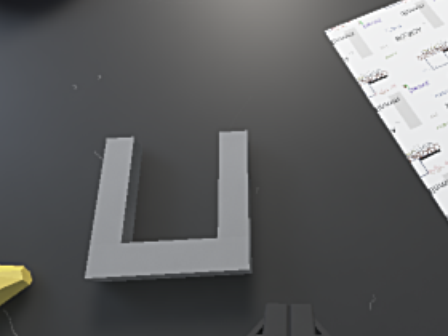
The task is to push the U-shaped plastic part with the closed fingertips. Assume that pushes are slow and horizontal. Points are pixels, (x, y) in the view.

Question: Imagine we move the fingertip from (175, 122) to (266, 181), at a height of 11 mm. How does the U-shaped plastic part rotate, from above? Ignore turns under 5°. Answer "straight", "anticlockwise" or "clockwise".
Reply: clockwise
